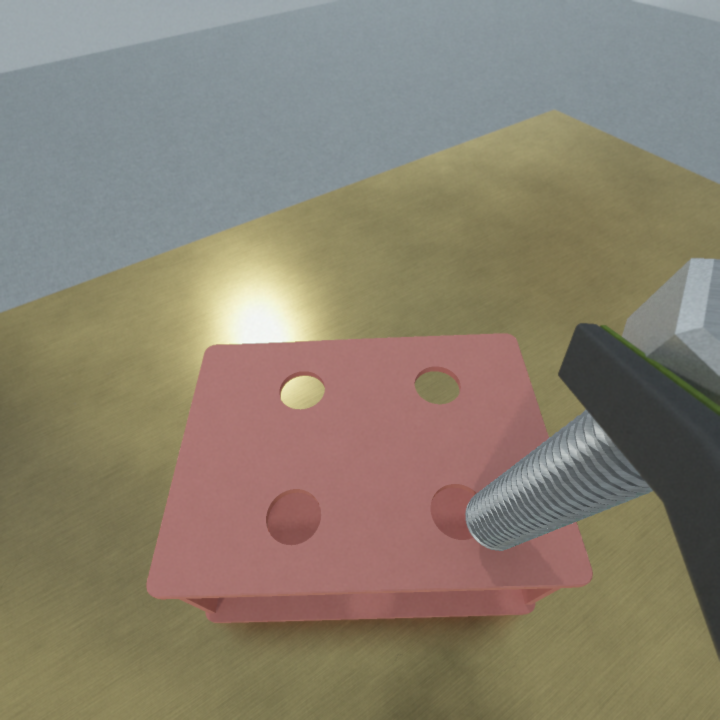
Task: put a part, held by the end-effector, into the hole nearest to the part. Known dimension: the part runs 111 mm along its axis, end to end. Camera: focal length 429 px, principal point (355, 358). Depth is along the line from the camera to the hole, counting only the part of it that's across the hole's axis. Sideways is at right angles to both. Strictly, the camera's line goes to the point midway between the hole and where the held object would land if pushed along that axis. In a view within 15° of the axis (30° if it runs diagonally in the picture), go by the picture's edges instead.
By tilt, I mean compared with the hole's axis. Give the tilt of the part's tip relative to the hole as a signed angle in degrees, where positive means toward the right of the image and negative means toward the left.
-10°
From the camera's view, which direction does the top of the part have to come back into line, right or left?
Left
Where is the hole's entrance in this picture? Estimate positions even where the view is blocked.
(458, 510)
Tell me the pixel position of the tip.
(491, 520)
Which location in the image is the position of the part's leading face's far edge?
(502, 500)
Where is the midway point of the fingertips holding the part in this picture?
(684, 358)
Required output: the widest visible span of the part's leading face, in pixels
58
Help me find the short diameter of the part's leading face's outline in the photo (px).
46
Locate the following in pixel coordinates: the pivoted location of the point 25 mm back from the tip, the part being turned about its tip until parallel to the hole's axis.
(509, 495)
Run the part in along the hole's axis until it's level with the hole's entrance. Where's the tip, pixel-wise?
(488, 525)
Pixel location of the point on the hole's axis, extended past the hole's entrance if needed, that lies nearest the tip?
(461, 505)
